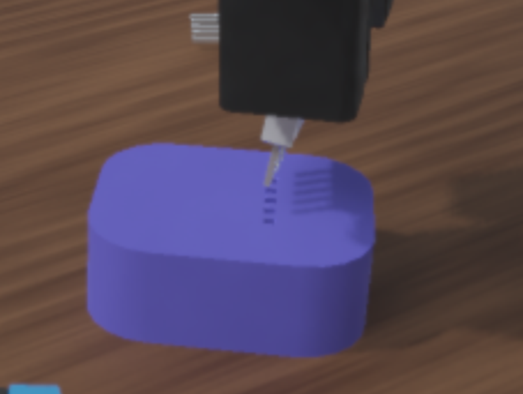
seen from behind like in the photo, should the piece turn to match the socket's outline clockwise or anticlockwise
anticlockwise
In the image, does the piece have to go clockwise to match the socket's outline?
No.
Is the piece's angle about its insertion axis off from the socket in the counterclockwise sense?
No.
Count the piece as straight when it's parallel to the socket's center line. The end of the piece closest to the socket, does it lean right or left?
It leans left.
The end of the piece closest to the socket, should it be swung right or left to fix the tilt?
It should be swung right.
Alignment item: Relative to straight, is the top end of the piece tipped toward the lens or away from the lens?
The top end is tipped 8° away from the lens.
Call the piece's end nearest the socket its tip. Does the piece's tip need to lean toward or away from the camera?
It needs to lean away from the camera.
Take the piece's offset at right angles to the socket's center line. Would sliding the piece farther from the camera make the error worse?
Yes
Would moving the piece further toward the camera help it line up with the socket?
Yes
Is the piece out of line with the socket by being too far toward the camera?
No
